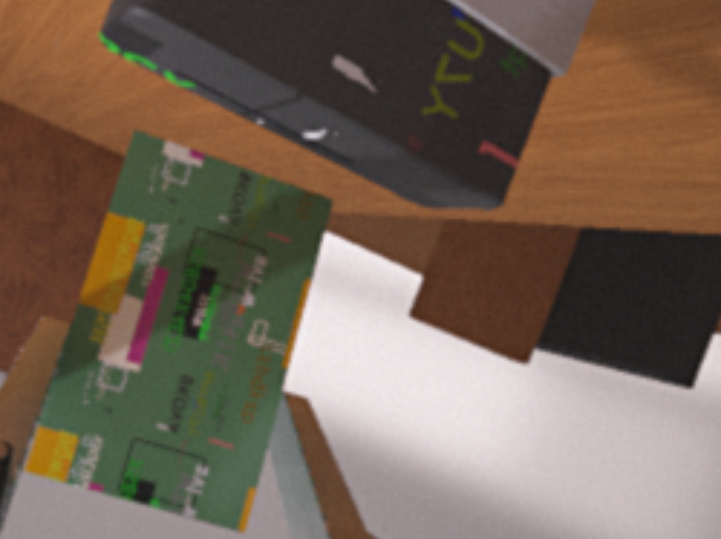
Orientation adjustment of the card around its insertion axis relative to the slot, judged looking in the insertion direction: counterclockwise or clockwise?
clockwise
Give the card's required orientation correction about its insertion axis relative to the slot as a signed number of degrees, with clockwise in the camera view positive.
14°
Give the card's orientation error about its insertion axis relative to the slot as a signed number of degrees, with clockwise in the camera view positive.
-14°
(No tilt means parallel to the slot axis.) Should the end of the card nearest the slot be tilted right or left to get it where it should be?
right
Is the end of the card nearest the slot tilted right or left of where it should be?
left
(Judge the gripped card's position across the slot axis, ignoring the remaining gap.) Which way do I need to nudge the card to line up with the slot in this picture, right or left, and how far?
Right, 4 mm
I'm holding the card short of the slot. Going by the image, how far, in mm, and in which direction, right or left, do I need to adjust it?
4 mm, right
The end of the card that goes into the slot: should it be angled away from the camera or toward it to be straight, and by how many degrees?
Toward the camera, 10°
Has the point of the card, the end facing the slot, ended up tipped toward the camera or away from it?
Away from it
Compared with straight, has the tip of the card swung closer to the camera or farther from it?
farther
